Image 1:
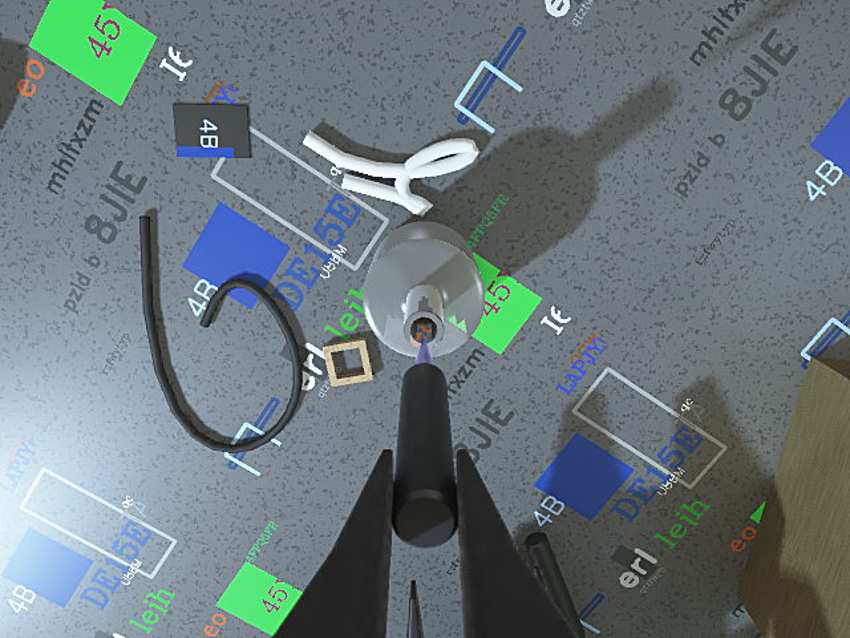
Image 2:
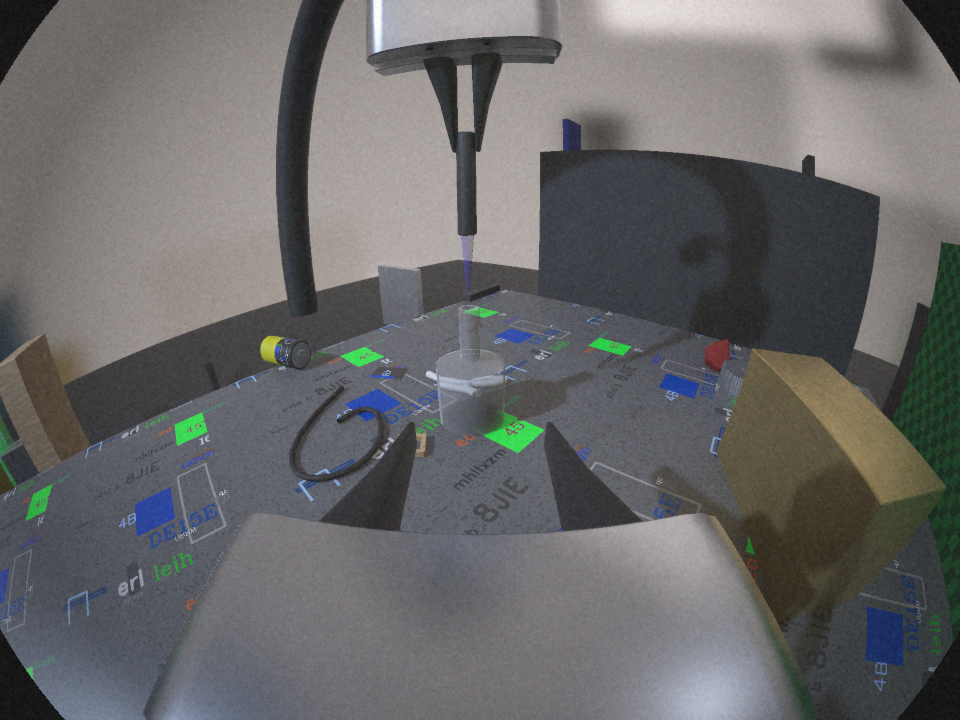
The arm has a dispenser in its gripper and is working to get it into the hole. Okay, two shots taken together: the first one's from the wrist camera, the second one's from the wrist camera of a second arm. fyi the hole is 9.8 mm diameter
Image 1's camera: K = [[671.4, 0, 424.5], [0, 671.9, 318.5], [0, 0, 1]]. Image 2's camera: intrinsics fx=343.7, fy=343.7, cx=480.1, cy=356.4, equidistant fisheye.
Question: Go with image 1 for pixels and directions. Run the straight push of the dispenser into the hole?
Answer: Yes. It's lined up and straight, so guide it straight in.
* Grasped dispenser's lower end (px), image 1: (423, 341)
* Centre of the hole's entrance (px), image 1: (423, 330)
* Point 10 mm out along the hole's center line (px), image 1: (423, 339)
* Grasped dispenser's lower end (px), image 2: (468, 289)
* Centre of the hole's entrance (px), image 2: (468, 307)
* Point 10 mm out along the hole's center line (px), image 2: (468, 293)
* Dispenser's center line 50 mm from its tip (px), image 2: (467, 216)
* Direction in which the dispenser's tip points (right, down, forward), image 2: [0.01, 0.91, 0.42]
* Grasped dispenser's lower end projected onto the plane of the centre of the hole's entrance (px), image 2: (468, 307)
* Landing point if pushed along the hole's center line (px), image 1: (423, 329)
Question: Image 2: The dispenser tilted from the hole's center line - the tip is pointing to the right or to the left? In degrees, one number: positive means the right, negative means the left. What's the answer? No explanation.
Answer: 0
